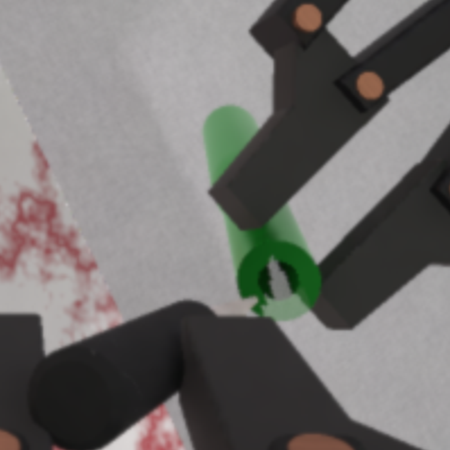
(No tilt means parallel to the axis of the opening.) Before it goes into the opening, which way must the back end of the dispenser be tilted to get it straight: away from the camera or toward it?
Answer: The back end must be tilted 14° away from the camera.
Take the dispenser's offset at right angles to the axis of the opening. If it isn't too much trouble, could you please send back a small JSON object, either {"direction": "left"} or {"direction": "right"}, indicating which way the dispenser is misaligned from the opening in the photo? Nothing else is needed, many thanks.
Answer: {"direction": "left"}
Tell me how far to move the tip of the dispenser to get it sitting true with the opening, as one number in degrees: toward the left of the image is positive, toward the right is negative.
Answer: 8°
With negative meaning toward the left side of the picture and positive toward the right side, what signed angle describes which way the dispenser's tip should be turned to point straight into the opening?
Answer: -8°
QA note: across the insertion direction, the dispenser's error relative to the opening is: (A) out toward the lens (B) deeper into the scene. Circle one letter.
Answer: B
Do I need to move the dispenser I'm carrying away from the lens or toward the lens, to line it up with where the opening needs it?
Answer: I need to move it toward the lens.
